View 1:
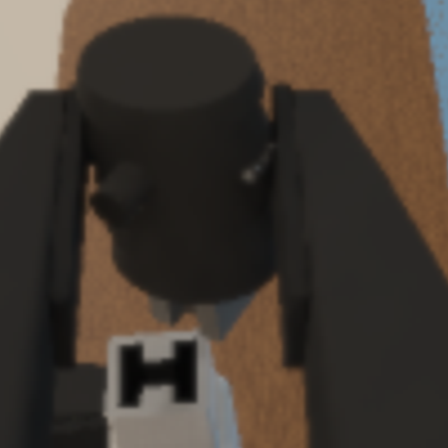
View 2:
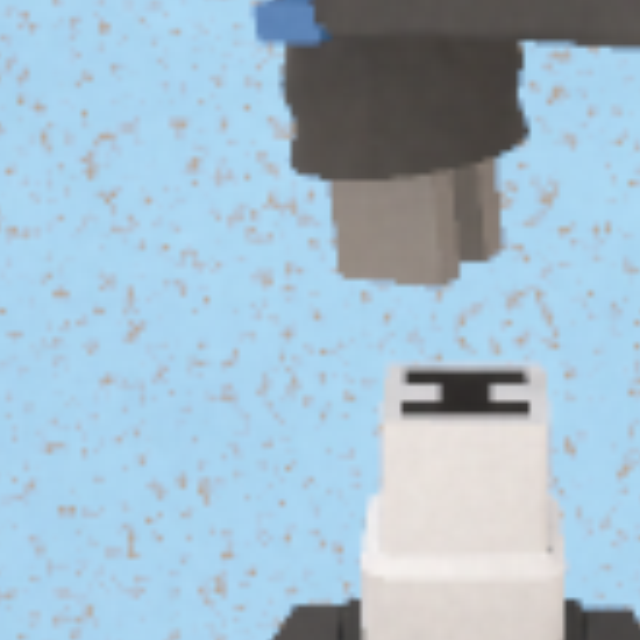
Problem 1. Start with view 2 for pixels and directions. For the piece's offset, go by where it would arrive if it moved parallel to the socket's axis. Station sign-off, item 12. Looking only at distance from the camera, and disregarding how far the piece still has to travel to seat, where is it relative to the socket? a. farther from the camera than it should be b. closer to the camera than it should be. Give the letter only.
a

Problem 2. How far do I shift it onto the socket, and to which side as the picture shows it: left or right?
3.3 mm to the right

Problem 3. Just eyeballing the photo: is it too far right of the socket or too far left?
It's too far left.

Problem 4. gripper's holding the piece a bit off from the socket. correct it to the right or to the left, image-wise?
to the right

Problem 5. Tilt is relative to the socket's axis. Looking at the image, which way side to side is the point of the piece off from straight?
Right

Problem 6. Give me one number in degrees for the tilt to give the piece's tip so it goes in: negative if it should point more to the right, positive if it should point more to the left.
+5.4°
